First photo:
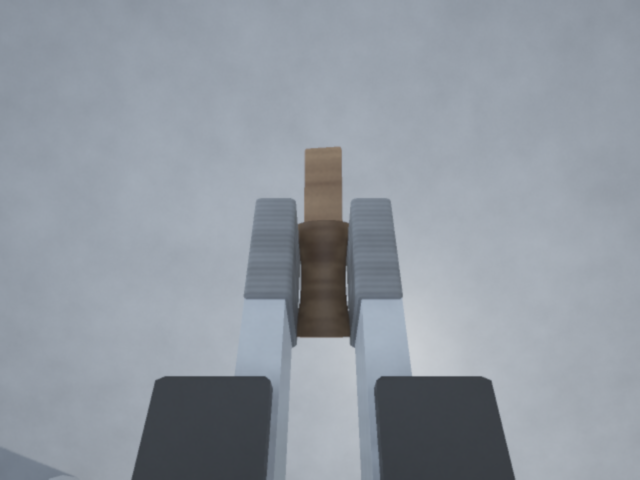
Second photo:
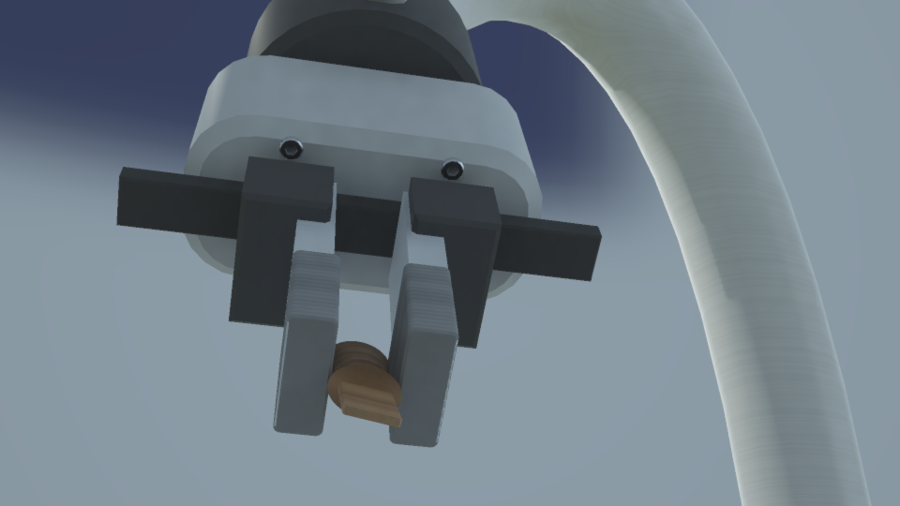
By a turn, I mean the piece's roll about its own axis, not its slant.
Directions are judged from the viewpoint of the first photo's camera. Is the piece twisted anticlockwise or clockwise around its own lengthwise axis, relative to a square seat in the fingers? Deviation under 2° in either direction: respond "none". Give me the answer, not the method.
Anticlockwise
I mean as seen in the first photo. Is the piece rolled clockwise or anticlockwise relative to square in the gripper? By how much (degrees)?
8° anticlockwise
